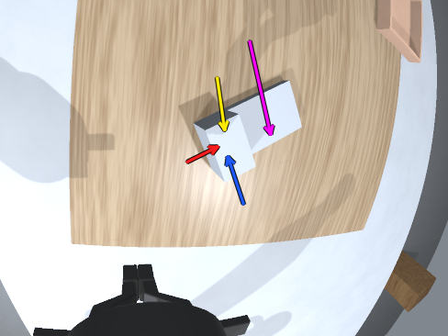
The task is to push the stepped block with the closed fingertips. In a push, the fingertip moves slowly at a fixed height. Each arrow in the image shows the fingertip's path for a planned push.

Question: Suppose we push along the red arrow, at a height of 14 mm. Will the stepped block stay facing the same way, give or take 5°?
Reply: Yes.
